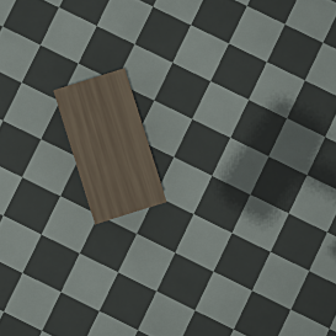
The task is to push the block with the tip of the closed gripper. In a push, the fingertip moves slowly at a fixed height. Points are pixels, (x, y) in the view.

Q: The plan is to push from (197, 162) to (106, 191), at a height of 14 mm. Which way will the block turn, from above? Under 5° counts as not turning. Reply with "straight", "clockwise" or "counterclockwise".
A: clockwise
